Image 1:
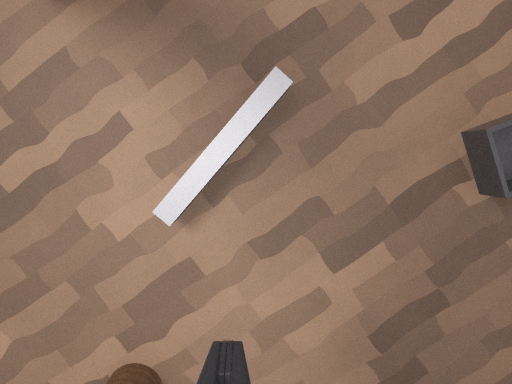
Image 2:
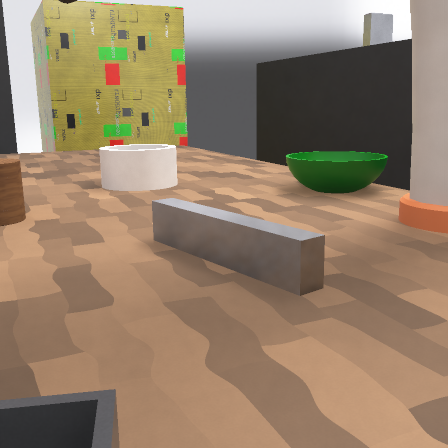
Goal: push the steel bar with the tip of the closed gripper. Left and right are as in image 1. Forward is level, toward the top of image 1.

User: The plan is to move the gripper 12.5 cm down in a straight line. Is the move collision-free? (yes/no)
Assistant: yes
